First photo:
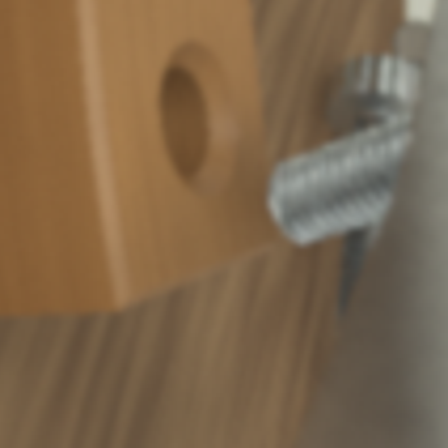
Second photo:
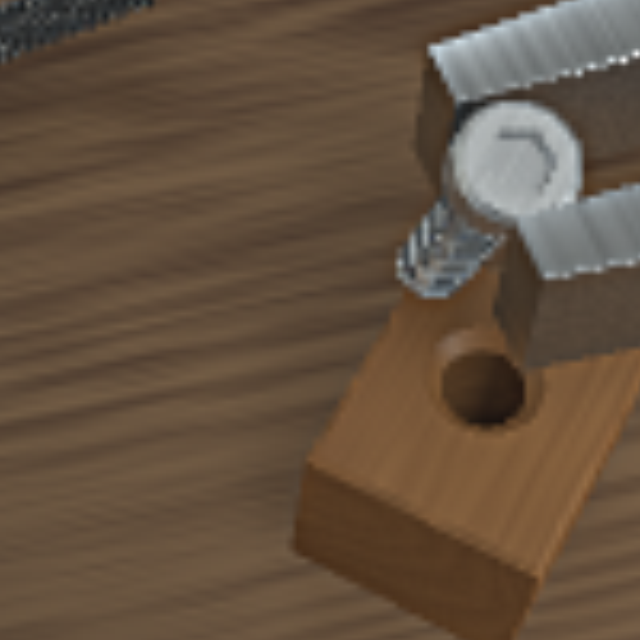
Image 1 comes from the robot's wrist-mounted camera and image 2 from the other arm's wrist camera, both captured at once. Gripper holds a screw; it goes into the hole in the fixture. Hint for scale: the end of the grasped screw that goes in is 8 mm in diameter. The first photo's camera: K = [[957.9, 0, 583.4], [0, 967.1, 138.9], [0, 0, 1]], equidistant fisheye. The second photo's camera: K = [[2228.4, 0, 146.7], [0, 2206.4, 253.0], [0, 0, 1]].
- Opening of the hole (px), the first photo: [201, 118]
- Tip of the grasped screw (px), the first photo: [293, 203]
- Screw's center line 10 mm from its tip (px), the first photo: [377, 173]
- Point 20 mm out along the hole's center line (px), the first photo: [421, 87]
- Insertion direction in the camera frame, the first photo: [-0.98, 0.11, 0.13]
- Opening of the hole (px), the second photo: [485, 380]
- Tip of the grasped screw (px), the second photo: [433, 265]
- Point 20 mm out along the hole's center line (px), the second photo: [512, 293]
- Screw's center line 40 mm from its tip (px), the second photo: [517, 165]
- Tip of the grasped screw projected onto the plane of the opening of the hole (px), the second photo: [430, 276]
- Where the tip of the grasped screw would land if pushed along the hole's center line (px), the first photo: [270, 205]
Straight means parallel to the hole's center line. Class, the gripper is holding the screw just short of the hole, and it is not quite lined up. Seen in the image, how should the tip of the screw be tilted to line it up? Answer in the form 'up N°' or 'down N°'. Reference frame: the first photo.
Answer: up 11°
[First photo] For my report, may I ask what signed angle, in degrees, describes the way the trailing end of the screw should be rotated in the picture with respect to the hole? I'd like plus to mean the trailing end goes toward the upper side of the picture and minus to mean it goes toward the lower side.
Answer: -11°
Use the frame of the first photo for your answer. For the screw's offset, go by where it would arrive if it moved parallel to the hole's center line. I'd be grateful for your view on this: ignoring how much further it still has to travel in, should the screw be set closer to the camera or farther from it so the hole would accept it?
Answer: closer
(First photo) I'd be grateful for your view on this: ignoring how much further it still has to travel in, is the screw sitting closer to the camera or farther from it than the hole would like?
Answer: farther
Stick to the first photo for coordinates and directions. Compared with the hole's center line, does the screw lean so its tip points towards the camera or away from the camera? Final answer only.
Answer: Away
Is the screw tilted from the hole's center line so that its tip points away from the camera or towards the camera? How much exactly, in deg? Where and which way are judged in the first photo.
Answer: Away, 12°
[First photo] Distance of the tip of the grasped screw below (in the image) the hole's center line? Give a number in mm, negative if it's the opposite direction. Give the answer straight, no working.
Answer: 8
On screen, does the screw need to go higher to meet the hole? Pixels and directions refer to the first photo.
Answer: Yes
